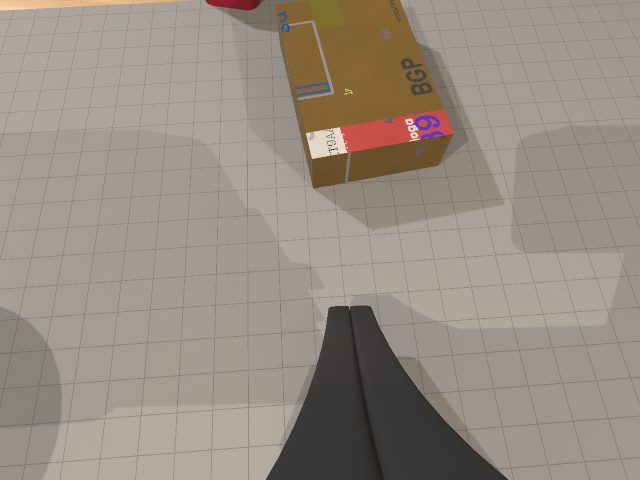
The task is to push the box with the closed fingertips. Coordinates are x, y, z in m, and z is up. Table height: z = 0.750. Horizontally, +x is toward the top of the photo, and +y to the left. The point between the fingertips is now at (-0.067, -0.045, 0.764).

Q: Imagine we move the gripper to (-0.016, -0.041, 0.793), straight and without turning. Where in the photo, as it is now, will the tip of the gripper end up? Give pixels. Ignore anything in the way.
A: (335, 128)

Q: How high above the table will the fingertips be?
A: 0.043 m

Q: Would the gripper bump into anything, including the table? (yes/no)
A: no
